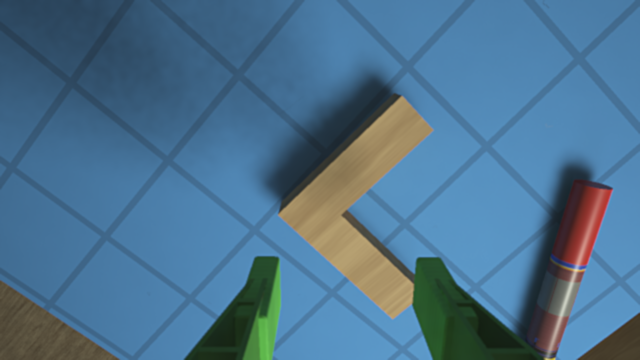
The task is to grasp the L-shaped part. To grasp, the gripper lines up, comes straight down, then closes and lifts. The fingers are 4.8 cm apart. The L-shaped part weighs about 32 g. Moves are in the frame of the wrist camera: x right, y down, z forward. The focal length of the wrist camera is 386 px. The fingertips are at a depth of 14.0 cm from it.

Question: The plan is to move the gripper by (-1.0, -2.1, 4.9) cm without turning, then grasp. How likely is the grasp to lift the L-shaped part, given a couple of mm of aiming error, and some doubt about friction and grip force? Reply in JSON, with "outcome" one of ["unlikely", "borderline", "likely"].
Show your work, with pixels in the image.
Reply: Open fingertips: (271, 211) and (369, 212)
Their height above the table: 1.3 cm
Way in: clear.
The fingers overlap it by 0.5 cm from their tips.
Width at the pads: 3.9 cm
Once gripped, the pads press on it about 20° from head-on.
Weight: about 32 g
Center of mass: (358, 210), 1.9 cm horizontally from the middle of where it's gripped
The pads can hold that.
Answer: {"outcome": "likely"}
